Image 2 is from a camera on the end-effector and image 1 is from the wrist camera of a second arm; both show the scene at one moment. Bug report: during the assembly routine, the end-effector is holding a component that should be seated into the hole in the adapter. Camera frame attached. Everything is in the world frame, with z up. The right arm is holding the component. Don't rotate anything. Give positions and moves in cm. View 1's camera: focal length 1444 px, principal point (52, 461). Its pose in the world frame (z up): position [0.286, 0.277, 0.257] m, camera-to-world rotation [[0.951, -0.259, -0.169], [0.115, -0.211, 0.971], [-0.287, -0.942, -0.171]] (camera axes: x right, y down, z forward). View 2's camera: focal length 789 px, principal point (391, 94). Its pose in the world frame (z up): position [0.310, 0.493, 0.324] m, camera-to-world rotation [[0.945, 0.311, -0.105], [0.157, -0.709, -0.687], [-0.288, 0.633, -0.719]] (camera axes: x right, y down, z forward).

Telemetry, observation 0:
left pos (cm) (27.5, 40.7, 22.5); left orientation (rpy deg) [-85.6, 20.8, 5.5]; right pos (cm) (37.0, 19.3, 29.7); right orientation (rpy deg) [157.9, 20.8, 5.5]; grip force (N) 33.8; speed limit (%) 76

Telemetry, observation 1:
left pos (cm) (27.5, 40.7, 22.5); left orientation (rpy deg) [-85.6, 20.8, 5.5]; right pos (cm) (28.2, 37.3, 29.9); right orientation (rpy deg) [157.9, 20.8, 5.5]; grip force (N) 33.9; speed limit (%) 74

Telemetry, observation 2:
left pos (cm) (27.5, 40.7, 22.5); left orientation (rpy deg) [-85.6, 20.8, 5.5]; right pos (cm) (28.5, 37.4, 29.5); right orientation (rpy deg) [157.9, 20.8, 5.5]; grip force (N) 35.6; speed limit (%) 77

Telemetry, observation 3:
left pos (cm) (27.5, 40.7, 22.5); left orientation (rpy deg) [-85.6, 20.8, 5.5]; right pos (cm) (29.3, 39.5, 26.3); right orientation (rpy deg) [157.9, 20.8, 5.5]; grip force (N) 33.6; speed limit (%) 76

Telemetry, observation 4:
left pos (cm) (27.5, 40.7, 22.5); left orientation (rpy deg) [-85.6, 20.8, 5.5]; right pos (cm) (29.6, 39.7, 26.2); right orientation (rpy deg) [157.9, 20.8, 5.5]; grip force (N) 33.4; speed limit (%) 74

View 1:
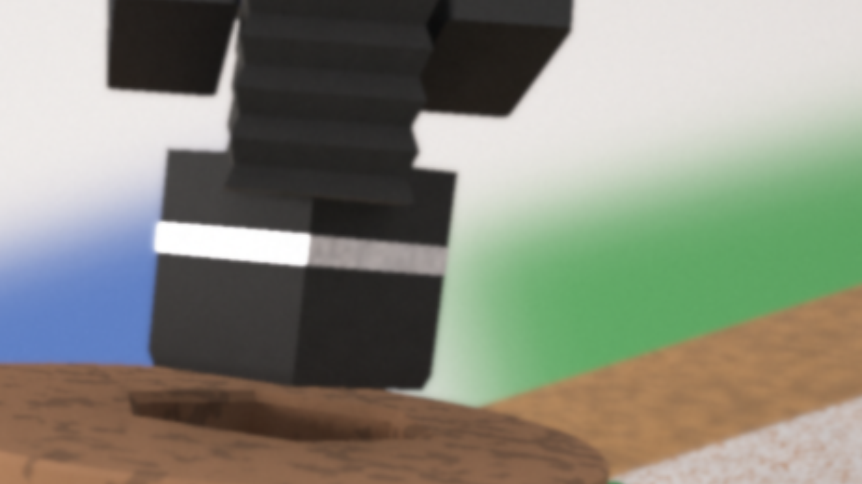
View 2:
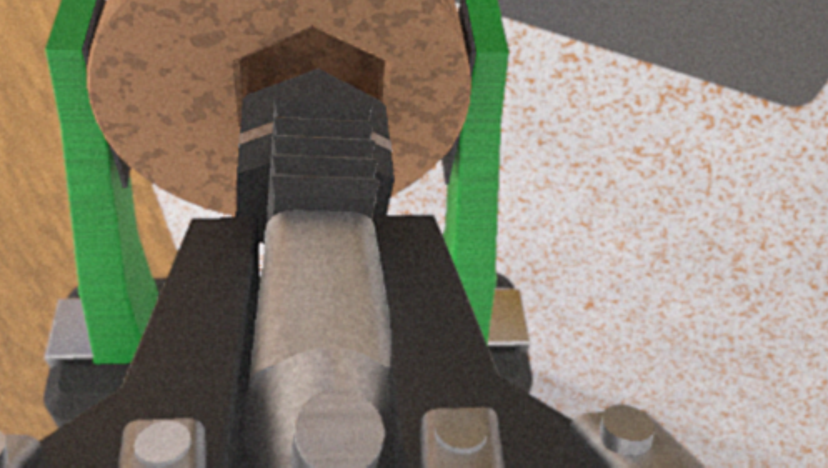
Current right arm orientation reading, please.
[157.9, 20.8, 5.5]

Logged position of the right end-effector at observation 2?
(28.5, 37.4, 29.5)
